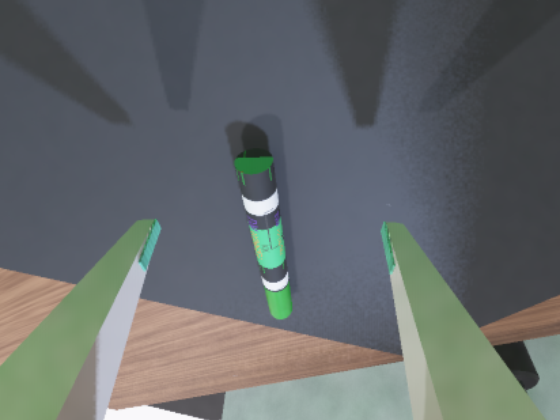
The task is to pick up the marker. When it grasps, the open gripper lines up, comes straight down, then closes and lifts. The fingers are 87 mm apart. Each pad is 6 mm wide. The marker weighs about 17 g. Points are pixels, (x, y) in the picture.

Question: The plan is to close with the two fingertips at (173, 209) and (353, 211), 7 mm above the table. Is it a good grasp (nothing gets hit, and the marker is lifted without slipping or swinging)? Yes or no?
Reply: Yes
